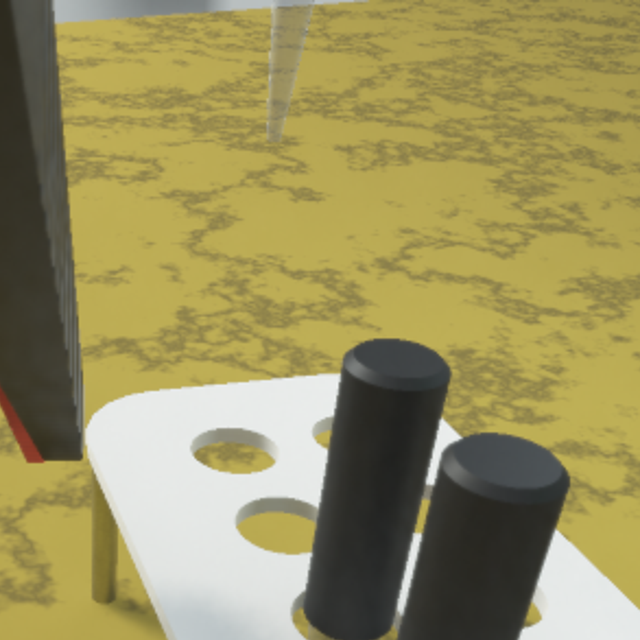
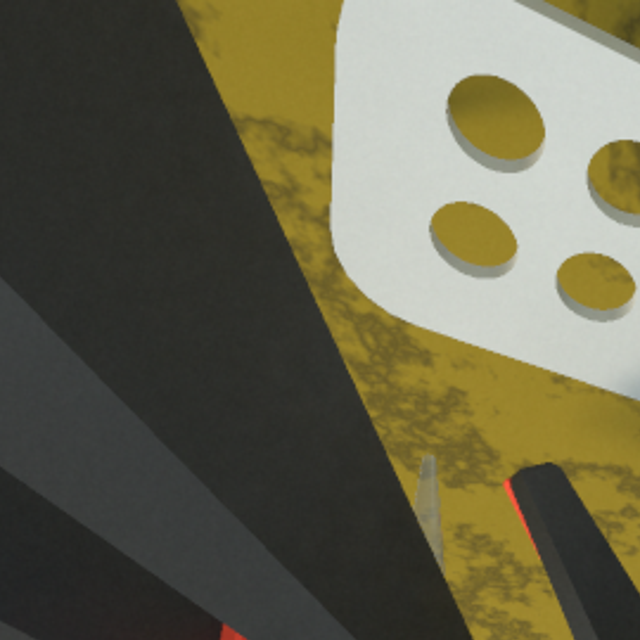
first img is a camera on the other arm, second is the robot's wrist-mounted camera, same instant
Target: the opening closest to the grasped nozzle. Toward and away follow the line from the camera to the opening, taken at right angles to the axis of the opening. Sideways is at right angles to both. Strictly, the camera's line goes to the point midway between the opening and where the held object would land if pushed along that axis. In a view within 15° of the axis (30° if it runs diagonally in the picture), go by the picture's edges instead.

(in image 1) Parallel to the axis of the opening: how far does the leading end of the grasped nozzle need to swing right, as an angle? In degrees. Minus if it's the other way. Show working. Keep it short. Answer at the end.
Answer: Leading end at [273, 139]
10 mm back along its center line: [284, 63]
If it were straight, that would be at [281, 63]
The difference has a component of 3.0 px right
At about 7.44 px/mm, that's 3.0 / 7.44 = 0.4 mm
Its rear end leans asin(0.4 / 10) = 2° that way, so its leading end points left
Answer: 2
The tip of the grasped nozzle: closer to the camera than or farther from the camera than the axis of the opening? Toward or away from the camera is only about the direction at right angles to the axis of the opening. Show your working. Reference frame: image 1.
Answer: Image 1: leading end at [273, 139], opening at [235, 450]
Image 2: leading end at [429, 458], opening at [474, 242]
Let g be the gap along the axis, d the offset away from image 1's camera, and s the offset to the right in image 1
s ≈ 1.0 mm
In image 1 it looks 43.8 mm out along the axis: 0.86 g + 0.51 d = 43.8
In image 2 it looks -3.2 mm across the axis (right is positive): -0.89 d + 0.45 s = -3.2
Solving: g = 48.5 mm, d = 4.1 mm
Answer: Farther
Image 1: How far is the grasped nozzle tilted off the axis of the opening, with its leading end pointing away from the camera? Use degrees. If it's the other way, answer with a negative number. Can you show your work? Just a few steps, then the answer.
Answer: If it were straight, the grasped nozzle would be seen about 76° from end-on
It's seen about 74° from end-on
Its rear end leans 76 - 74 = 2° closer to the camera, so its leading end points farther from the camera
Answer: 2
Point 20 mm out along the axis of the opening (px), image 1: [246, 338]
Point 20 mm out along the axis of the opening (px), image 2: [464, 333]
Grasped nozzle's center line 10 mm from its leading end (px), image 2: [426, 513]
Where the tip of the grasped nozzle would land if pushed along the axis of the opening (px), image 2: [456, 222]
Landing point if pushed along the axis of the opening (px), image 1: [242, 438]
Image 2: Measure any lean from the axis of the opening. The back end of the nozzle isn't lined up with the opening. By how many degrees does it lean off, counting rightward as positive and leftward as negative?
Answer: +3°
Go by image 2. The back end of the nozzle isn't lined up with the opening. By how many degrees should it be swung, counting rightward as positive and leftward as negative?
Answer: -3°
